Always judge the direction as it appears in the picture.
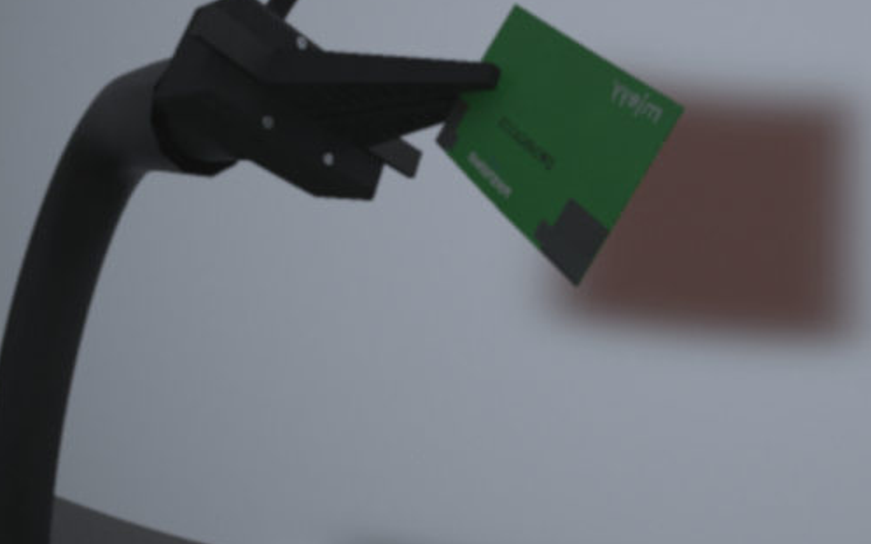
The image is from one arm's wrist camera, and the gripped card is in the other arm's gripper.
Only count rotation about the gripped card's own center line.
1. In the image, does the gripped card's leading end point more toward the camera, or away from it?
toward
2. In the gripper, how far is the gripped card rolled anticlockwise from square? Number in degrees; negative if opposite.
10
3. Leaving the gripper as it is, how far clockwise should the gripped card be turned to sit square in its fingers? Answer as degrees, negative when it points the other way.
10
